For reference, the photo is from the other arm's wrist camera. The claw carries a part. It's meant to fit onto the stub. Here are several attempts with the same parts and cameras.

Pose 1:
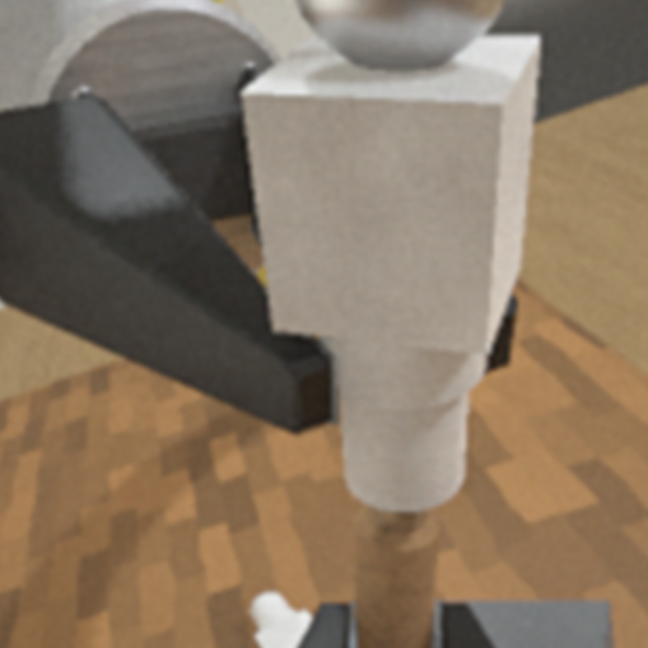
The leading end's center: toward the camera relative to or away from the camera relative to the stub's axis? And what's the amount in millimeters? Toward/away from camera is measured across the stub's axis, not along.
Toward, 1.4 mm
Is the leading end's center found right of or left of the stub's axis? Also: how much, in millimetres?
Right, 0.9 mm
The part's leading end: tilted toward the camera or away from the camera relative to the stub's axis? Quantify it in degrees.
Away, 2 degrees
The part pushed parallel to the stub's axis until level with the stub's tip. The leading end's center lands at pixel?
(402, 519)

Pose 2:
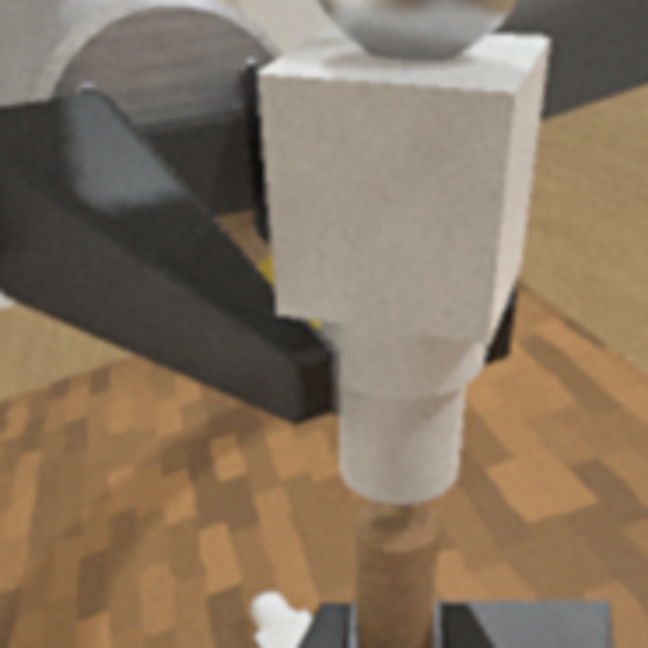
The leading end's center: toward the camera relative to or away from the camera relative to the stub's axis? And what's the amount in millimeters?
0.0 mm
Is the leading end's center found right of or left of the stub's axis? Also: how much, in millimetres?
0.0 mm
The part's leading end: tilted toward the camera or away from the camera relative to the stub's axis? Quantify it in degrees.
0 degrees
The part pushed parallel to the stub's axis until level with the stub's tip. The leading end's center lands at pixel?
(397, 514)

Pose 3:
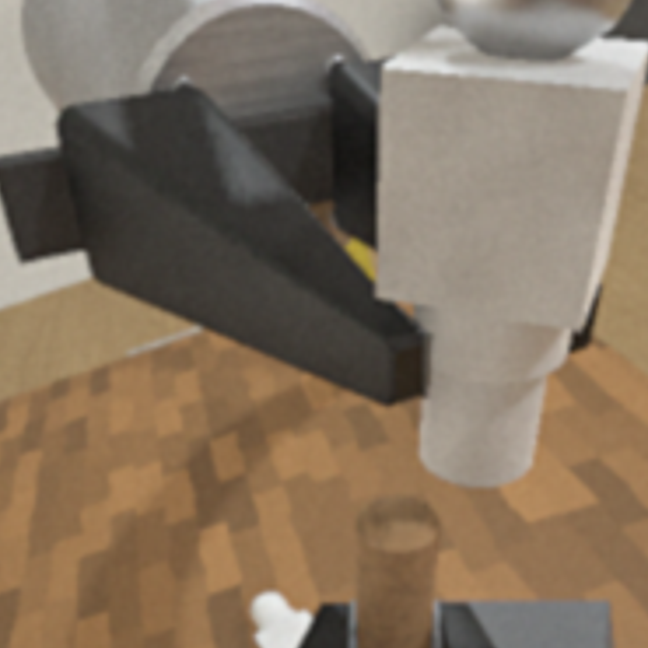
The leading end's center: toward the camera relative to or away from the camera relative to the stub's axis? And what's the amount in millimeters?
Away, 7.3 mm
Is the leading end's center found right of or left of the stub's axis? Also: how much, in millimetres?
Right, 12.4 mm
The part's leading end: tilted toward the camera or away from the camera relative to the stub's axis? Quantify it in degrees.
Toward, 1 degree
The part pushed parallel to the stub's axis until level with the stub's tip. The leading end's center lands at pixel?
(471, 491)

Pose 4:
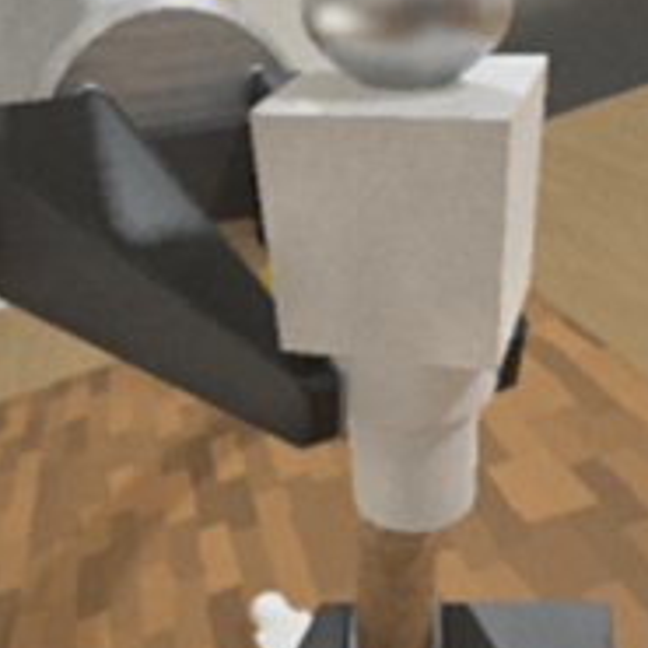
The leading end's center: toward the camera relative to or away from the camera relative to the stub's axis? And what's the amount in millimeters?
Toward, 4.3 mm
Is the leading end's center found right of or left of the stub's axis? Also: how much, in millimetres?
Right, 2.7 mm
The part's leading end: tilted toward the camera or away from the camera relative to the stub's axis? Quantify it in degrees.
0 degrees
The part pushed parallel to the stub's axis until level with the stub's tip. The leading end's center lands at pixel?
(412, 531)
